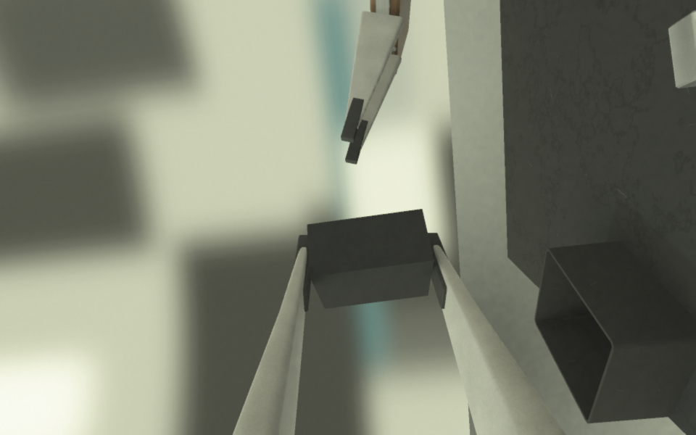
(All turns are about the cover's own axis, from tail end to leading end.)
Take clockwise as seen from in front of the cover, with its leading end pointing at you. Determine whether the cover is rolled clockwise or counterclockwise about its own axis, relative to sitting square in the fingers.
clockwise
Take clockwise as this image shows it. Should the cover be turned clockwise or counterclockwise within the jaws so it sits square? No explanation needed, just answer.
clockwise
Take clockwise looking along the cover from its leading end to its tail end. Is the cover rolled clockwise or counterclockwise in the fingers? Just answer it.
clockwise
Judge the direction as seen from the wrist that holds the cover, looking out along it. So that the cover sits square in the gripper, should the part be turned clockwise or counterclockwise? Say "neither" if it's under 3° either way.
clockwise
